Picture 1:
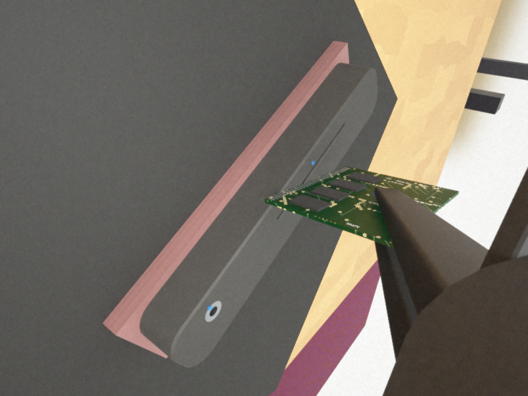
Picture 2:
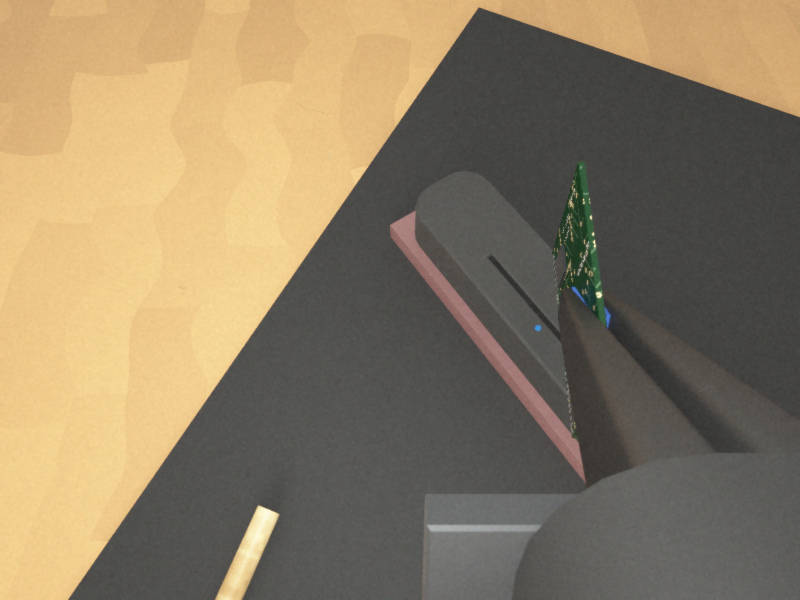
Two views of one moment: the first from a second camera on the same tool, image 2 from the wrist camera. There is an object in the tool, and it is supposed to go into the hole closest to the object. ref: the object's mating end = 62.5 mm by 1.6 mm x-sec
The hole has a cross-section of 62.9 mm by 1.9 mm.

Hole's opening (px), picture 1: [313, 168]
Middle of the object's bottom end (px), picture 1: [310, 182]
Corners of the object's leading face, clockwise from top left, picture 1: [265, 198], [345, 166], [344, 169], [265, 201]
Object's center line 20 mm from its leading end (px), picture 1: [348, 192]
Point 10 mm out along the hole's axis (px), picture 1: [332, 175]
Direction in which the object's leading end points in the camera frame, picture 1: [-0.73, -0.26, 0.63]
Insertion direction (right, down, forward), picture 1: [-0.79, -0.35, 0.50]
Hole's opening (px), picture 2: [547, 321]
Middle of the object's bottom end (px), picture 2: [563, 340]
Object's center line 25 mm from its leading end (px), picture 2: [576, 316]
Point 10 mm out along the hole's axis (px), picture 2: [555, 309]
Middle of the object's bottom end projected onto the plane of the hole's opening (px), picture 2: [561, 344]
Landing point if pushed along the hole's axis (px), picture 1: [303, 179]
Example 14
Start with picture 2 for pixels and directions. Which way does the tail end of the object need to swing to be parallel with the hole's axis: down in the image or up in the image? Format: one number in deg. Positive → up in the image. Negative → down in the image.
6.1
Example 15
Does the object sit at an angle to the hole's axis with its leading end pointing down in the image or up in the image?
Up
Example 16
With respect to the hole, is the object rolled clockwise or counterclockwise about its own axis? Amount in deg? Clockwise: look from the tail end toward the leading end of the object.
34.2 degrees clockwise
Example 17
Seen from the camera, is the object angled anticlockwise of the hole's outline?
No
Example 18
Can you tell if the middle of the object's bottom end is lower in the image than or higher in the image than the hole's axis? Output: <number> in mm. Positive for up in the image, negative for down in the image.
-8.2
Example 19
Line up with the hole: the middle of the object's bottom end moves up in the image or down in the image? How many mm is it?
8.2 mm up
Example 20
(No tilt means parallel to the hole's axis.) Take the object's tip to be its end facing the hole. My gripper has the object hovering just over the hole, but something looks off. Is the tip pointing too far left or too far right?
Too far right.
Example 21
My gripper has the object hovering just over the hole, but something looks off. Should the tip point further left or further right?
Further left.
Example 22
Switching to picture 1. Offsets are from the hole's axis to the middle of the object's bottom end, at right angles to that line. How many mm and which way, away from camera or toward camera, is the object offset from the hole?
6.1 mm toward the camera.
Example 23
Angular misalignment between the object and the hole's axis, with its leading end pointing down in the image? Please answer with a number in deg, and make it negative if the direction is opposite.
4.7
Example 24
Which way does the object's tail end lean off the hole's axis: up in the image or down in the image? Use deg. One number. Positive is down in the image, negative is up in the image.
-4.7
